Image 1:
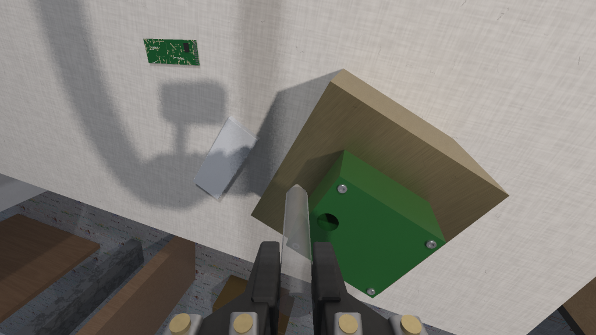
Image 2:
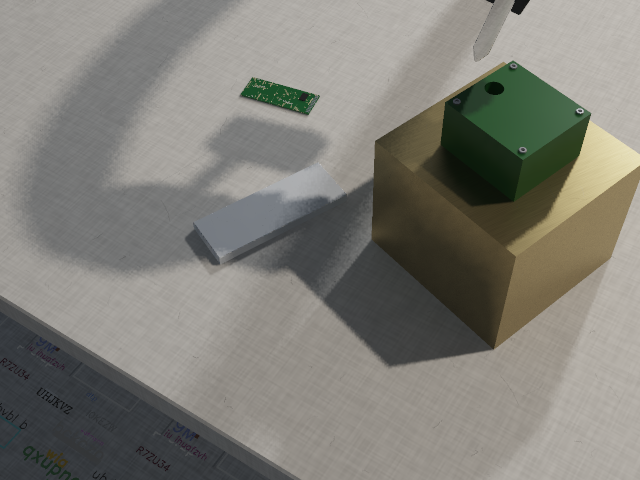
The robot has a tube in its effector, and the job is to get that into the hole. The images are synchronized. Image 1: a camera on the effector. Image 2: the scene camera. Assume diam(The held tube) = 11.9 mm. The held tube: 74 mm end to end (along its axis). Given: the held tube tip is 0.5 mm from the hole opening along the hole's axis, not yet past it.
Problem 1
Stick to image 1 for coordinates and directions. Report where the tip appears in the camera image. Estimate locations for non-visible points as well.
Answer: (296, 186)
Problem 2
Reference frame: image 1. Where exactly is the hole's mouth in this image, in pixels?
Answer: (327, 222)
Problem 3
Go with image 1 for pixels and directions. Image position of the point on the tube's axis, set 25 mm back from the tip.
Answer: (296, 211)
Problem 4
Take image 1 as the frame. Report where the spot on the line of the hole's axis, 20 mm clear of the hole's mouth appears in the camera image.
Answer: (322, 245)
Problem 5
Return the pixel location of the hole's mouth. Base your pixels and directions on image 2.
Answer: (494, 88)
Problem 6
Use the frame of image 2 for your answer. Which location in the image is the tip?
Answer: (476, 60)
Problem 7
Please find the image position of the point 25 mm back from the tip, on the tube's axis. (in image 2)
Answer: (488, 34)
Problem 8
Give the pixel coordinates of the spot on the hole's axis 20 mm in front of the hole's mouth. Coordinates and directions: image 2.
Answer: (498, 65)
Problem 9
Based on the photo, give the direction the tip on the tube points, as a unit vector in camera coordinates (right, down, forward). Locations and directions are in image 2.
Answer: [-0.20, 0.55, 0.81]
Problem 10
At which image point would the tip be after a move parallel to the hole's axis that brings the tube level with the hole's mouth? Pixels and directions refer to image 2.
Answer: (475, 61)
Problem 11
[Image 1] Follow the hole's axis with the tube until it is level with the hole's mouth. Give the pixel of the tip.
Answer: (297, 186)
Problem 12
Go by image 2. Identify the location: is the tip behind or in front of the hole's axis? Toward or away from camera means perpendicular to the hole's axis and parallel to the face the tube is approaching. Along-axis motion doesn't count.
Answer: behind
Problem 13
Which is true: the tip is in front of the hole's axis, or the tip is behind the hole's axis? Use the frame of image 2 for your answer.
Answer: behind
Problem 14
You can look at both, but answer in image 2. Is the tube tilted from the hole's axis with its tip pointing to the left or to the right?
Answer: left
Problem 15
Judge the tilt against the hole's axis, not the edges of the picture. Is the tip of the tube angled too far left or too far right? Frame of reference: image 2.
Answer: Too far left
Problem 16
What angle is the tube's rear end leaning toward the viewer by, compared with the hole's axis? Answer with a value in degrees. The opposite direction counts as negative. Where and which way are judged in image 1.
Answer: +4
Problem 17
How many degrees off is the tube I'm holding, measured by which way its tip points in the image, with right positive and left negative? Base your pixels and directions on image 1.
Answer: -13°
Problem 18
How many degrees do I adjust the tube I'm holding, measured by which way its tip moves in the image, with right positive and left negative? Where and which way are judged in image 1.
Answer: 13°
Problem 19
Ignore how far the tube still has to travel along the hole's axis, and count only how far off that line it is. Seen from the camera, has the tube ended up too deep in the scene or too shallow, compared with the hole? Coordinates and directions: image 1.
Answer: Too shallow
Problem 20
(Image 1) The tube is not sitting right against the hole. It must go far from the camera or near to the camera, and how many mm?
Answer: Far from the camera, by 18 mm.
